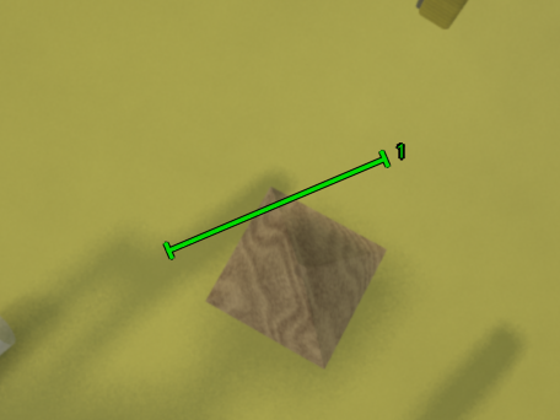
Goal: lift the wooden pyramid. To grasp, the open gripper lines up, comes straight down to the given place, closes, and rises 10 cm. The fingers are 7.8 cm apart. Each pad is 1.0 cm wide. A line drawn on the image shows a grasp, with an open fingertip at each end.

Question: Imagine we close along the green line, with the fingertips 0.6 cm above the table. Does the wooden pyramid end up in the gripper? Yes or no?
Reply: No
